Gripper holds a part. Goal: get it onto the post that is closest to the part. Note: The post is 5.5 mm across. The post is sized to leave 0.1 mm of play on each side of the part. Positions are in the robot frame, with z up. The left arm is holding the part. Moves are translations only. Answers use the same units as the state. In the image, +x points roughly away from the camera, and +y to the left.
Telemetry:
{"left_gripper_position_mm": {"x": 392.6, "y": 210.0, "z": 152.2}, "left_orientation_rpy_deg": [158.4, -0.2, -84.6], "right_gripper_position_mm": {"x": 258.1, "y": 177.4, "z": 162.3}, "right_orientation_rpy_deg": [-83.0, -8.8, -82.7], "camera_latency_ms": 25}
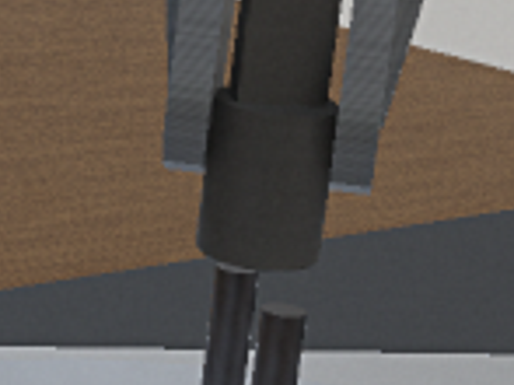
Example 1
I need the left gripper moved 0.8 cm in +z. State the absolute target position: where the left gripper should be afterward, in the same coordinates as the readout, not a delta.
{"x": 392.6, "y": 210.0, "z": 160.2}
